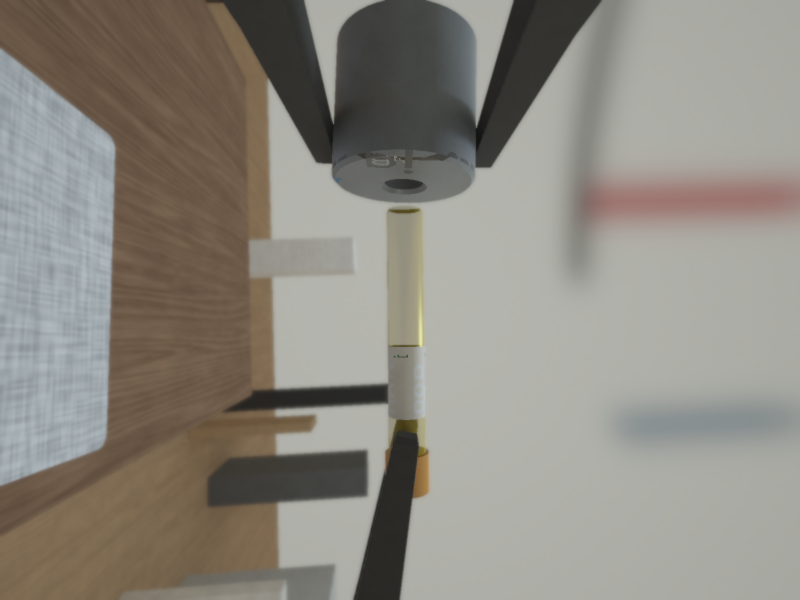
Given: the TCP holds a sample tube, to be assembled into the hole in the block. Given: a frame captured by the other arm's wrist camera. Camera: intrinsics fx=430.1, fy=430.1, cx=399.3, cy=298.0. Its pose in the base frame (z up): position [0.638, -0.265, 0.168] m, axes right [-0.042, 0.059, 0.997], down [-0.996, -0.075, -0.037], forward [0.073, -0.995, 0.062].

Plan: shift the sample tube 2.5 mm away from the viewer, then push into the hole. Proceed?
No. That move goes the wrong way. Tilt the sample tube's rear end 2 degrees to the left, pivoting on its leading end. Move the sample tube 2.5 mm toward the viewer. Then slide it straight in.
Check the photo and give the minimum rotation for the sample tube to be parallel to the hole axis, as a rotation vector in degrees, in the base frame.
[0, -2, -2]
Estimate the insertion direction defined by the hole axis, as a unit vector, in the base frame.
[1.00, 0.00, 0.07]
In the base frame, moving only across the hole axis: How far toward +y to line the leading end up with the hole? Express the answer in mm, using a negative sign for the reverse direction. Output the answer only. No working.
2.5
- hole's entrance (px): (403, 187)
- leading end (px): (404, 209)
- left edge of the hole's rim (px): (384, 186)
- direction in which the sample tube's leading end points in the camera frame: [-0.01, -1.00, 0.05]
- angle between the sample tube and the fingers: 11 degrees
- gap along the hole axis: 6.0 mm
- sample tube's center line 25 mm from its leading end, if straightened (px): (402, 294)
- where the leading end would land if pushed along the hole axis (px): (404, 190)
